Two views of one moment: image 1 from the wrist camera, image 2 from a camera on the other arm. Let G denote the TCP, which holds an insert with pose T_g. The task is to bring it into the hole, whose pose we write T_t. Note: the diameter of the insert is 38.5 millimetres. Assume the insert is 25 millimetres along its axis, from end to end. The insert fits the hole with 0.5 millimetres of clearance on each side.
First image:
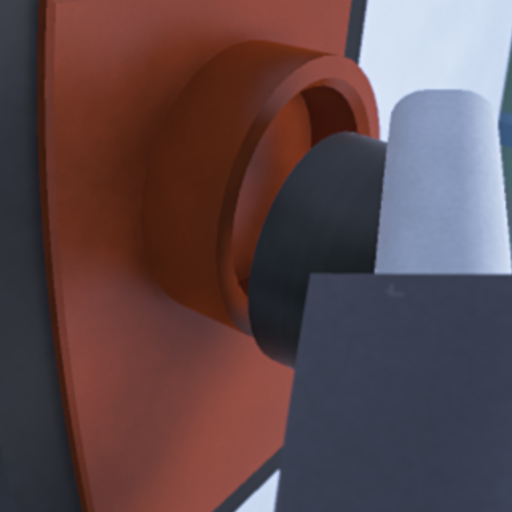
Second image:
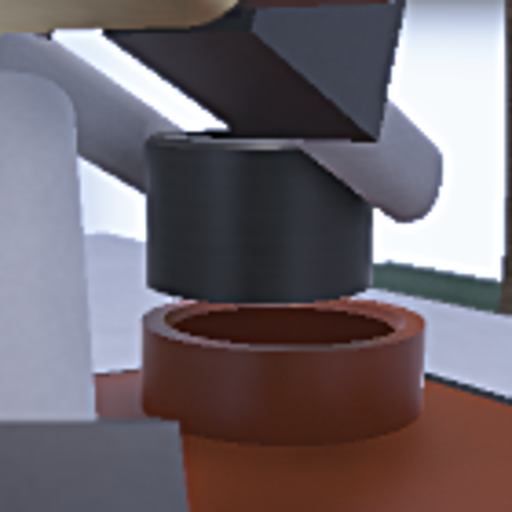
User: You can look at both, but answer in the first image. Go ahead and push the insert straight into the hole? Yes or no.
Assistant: No. Move the insert 7 mm up in the image and 6 mm away from the camera. Then push it straight in.
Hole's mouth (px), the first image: (309, 200)
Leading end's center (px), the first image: (321, 249)
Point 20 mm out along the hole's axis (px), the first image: (414, 234)
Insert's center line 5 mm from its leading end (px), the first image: (348, 259)
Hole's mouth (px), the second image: (284, 319)
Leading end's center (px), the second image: (259, 282)
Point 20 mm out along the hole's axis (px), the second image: (286, 205)
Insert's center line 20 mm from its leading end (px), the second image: (259, 164)
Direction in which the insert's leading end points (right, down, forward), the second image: [0.02, 1.00, 0.07]
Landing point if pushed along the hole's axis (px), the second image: (258, 327)
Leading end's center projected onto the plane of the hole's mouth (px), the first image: (281, 235)
